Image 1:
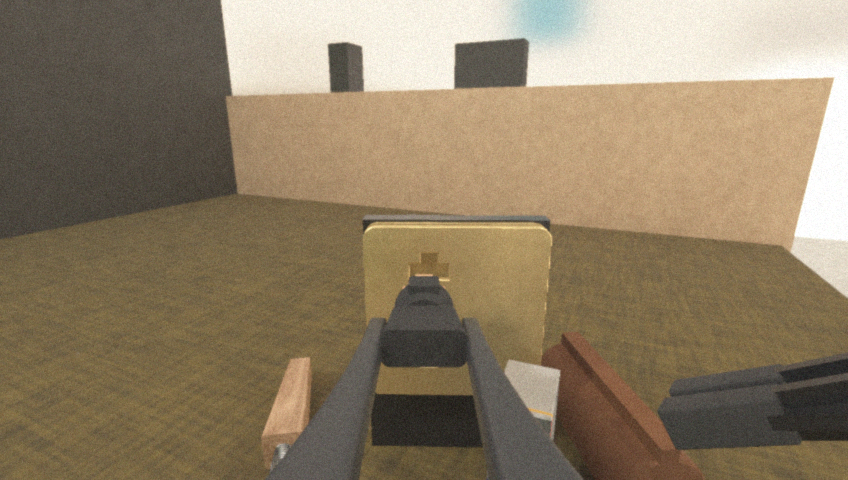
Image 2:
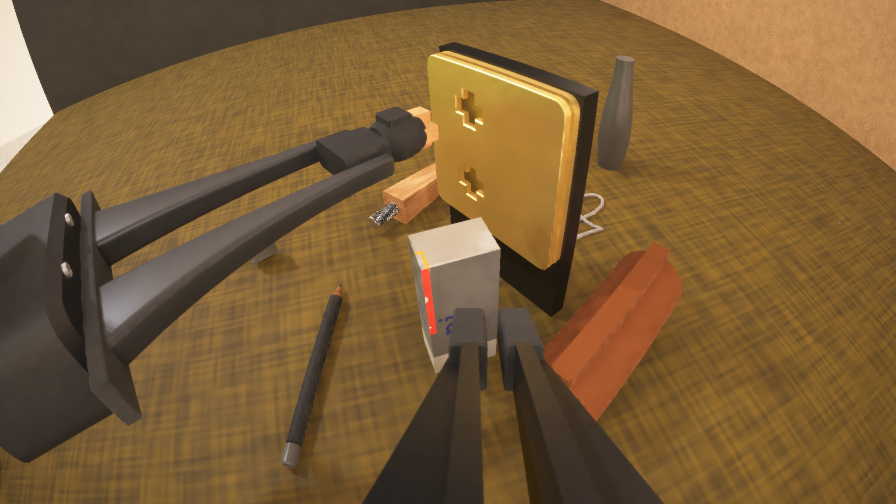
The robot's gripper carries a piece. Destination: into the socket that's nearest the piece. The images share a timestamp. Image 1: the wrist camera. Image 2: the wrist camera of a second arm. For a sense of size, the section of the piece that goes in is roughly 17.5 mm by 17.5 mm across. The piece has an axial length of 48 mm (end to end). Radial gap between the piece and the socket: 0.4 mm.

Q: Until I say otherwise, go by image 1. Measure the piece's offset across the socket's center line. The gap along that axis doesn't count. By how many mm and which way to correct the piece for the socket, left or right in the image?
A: 1.8 mm right

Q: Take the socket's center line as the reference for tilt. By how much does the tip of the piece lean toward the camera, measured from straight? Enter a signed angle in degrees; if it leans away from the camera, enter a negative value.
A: -3°

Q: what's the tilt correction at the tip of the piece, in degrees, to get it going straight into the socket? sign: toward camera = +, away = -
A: +3°

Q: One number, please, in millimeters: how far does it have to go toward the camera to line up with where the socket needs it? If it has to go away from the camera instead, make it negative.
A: +1.2 mm

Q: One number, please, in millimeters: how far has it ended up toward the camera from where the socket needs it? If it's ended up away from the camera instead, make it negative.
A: -1.2 mm

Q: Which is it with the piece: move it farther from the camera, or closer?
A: Move it closer to the camera, 1.2 mm.
